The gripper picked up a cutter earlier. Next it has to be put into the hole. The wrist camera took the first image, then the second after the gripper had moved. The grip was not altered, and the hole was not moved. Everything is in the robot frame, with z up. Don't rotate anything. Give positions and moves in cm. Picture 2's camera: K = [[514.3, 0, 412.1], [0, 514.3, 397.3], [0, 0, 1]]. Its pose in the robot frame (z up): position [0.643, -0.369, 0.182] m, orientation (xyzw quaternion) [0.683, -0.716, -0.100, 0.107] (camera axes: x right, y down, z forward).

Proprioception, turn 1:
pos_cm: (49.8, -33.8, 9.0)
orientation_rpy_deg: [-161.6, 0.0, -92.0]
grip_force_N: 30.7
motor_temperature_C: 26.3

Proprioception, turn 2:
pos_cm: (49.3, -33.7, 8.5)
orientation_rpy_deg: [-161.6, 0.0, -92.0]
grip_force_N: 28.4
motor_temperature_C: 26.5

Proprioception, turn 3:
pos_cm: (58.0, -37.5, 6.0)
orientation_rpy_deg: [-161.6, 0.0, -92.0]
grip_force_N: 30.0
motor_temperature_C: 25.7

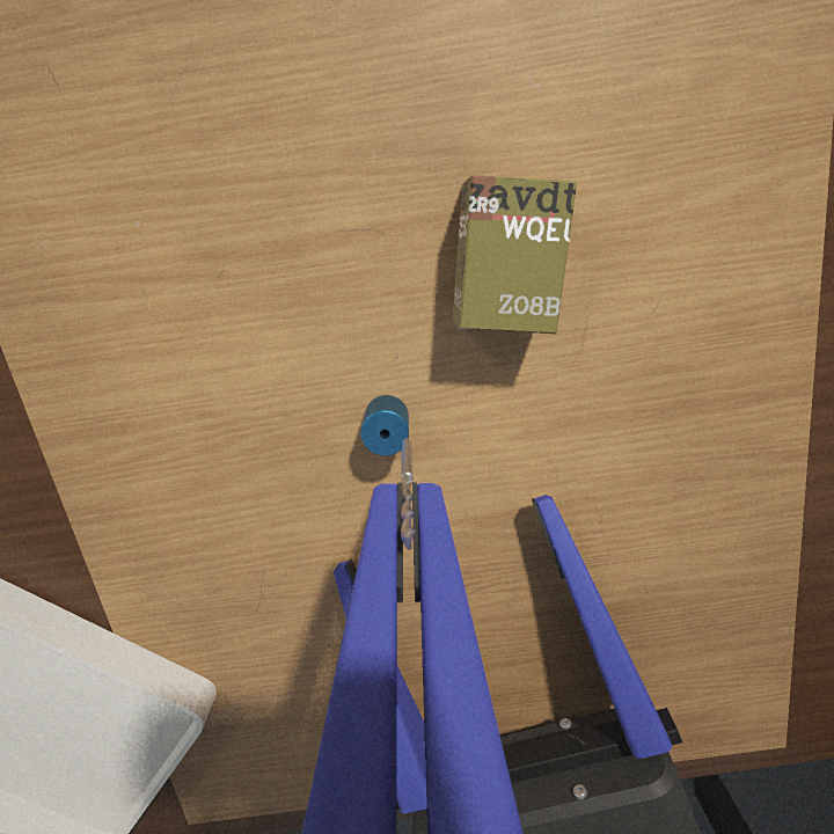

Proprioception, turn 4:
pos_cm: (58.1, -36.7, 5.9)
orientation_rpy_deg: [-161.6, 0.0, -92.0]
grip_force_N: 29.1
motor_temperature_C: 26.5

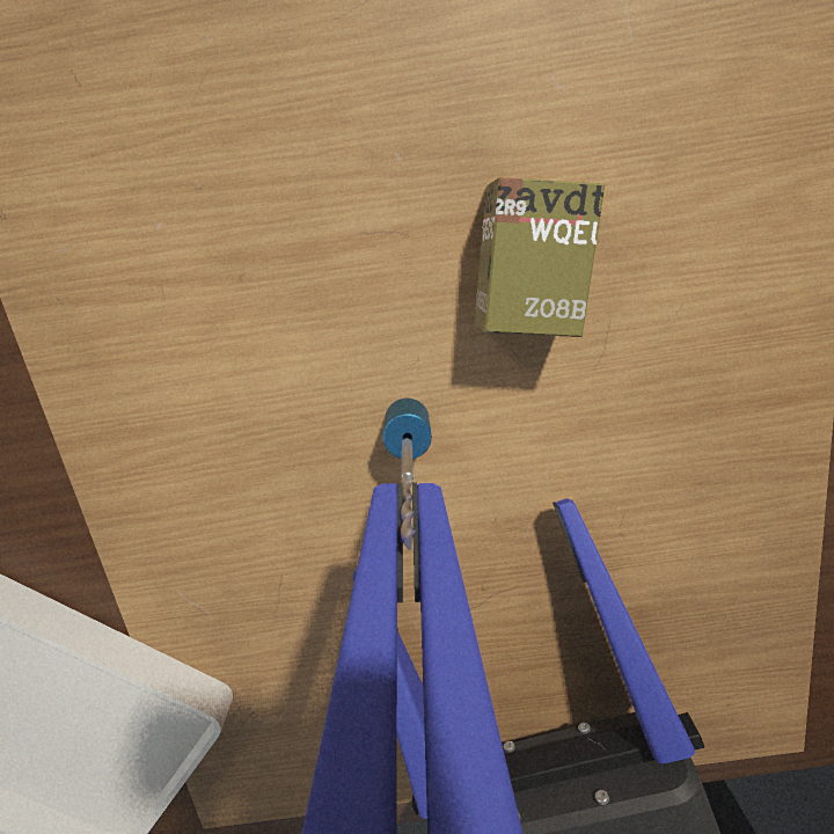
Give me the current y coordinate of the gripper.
-36.7 cm

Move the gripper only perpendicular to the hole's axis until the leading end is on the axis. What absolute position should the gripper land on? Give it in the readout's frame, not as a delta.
(57.9, -36.7, 5.9)

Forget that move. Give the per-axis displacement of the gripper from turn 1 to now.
(8.3, -2.9, -3.1)
